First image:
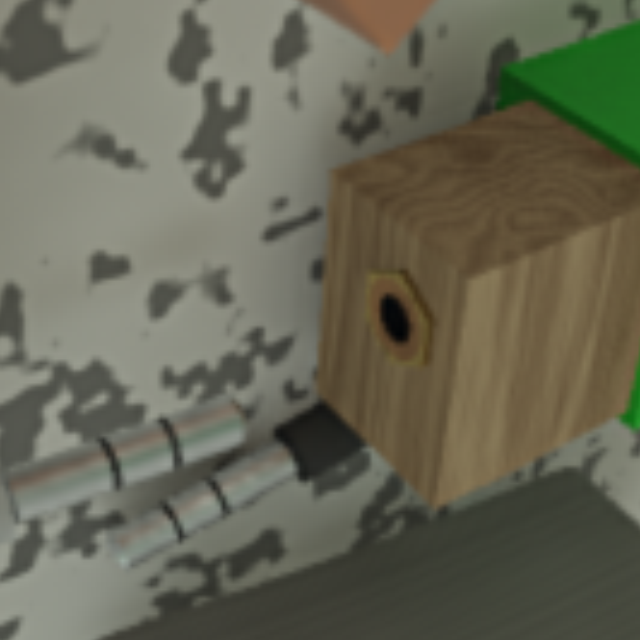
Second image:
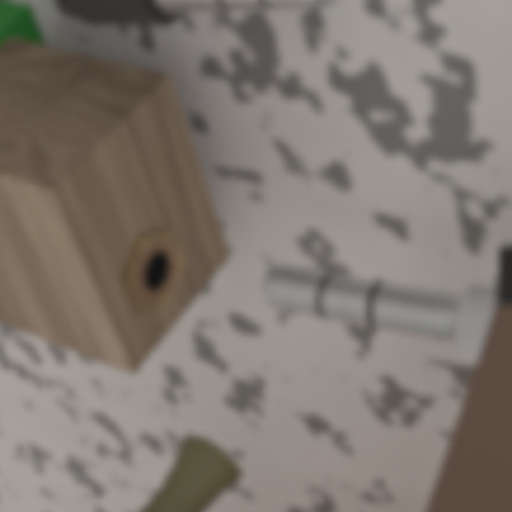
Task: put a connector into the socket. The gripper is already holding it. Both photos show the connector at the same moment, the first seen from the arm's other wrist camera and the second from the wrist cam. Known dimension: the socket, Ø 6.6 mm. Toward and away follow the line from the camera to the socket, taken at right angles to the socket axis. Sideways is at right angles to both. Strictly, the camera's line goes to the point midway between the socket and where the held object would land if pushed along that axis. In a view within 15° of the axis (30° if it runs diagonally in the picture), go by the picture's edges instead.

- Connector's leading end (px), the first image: (238, 417)
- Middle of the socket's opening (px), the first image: (394, 319)
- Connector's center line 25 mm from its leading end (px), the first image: (42, 486)
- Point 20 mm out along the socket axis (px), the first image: (258, 373)
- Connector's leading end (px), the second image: (271, 284)
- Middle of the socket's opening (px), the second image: (156, 271)
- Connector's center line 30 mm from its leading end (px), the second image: (470, 320)
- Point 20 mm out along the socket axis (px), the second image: (265, 304)
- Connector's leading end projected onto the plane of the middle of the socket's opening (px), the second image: (144, 247)
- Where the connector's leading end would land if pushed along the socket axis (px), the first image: (393, 354)
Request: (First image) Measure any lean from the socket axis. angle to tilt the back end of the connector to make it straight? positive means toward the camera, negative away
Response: +4°
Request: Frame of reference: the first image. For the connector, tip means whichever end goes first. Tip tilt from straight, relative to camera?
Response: 4° toward the camera.
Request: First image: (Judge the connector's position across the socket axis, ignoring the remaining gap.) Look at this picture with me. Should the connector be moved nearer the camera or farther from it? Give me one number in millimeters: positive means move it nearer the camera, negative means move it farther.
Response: +3.5 mm
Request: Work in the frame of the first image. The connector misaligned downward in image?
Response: Yes
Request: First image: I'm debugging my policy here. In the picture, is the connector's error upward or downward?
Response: Downward
